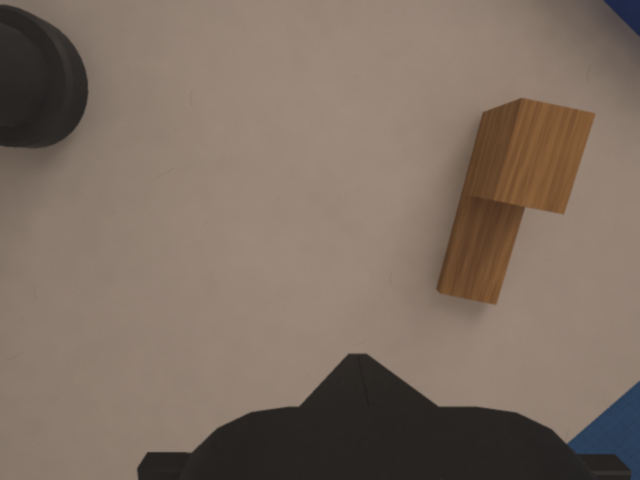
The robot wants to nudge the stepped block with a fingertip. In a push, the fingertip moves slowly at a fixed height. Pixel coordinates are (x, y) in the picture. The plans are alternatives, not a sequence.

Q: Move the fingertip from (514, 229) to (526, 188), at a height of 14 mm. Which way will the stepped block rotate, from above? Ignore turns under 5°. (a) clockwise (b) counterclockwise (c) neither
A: b

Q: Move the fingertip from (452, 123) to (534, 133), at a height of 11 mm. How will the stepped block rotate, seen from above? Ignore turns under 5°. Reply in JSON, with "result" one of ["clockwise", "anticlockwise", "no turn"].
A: {"result": "clockwise"}

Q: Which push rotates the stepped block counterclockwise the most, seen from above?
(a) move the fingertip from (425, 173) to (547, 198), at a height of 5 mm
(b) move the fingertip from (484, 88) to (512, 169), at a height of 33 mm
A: (a)
